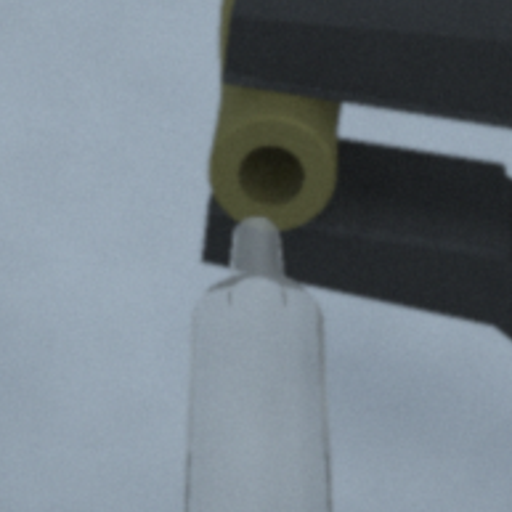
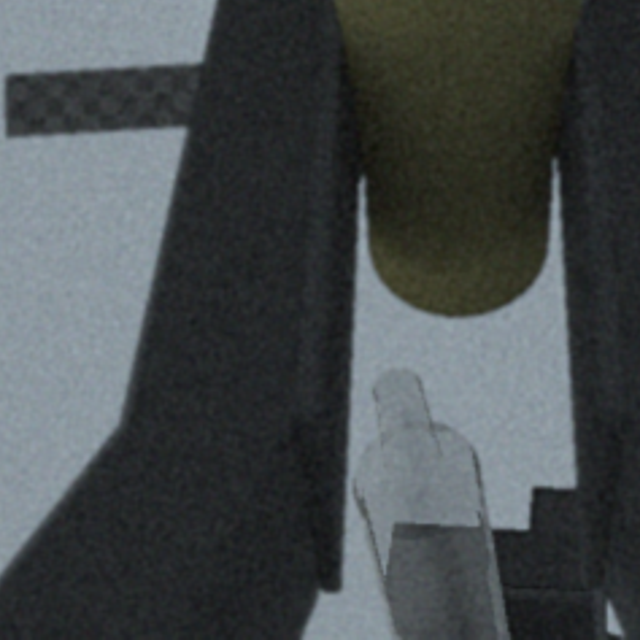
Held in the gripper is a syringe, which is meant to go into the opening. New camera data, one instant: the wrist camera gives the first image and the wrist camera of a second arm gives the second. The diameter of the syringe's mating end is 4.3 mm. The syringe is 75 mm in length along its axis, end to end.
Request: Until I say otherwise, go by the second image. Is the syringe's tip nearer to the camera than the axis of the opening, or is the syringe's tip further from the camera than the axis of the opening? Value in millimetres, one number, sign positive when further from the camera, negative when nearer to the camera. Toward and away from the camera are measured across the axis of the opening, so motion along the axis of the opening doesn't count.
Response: 0.7
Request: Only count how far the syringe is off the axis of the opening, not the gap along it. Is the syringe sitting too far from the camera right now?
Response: Yes
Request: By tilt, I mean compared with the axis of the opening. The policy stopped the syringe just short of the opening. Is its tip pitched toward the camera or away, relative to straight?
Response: Its tip is pitched away from the camera.
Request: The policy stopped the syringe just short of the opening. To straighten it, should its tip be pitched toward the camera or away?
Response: Its tip should be pitched toward the camera.
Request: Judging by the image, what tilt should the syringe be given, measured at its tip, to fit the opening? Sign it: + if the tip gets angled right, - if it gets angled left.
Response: 6°
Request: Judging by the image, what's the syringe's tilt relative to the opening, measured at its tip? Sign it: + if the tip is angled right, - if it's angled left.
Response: -6°
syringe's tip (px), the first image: (256,235)
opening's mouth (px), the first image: (271,175)
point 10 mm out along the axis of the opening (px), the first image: (264,230)
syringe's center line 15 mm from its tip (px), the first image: (257,360)
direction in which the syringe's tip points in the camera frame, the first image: [-0.01, -0.68, 0.73]
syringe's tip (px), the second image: (397,389)
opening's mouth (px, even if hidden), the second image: (458,241)
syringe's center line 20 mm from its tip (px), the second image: (430,541)
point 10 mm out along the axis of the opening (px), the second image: (458,329)
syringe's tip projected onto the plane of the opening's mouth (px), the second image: (389,233)
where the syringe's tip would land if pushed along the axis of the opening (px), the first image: (270,130)
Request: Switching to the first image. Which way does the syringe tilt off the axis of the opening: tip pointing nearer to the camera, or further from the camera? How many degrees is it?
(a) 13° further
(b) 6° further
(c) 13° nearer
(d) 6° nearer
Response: d
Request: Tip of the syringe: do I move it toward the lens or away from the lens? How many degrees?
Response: Away from the lens, 6°
